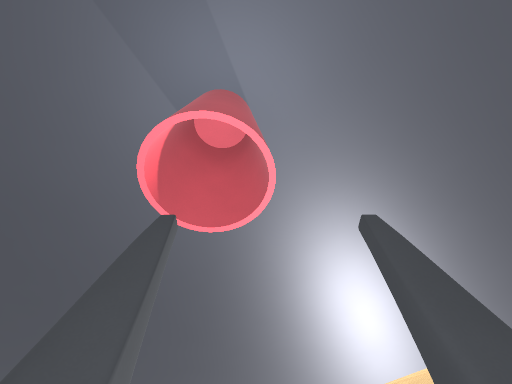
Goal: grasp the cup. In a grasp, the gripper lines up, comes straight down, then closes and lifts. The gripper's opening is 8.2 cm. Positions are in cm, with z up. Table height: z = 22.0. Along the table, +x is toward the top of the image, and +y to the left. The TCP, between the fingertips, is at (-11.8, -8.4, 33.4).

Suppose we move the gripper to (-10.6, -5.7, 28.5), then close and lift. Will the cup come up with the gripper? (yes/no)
yes

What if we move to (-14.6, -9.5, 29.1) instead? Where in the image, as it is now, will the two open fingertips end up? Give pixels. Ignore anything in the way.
(215, 214) and (345, 214)

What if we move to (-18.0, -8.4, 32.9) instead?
(194, 303) and (336, 302)
